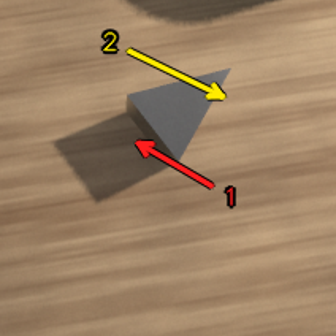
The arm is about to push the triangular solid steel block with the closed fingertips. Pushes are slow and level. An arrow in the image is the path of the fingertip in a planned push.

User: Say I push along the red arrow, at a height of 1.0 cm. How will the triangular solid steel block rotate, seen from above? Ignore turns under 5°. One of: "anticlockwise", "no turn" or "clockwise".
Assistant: clockwise

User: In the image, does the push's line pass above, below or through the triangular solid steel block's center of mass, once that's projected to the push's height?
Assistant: Below it

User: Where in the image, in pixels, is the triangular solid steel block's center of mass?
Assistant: [174, 115]

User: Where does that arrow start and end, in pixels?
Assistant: From [211, 185] to [138, 143]
